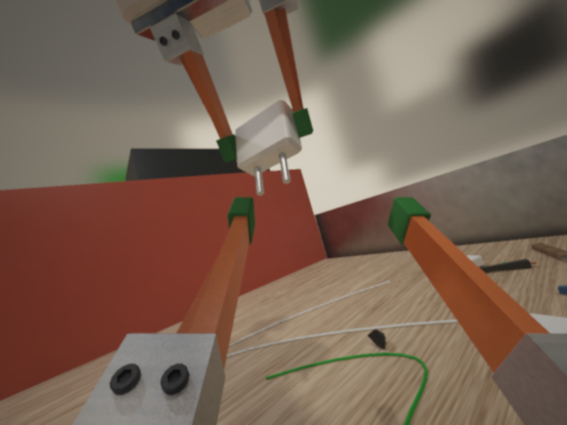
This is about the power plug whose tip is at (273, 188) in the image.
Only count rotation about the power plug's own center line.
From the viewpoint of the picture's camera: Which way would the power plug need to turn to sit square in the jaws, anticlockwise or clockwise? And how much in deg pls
14.9 degrees clockwise
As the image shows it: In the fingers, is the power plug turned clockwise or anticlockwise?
Anticlockwise
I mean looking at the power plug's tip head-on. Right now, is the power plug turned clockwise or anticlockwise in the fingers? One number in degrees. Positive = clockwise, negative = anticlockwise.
-14.9
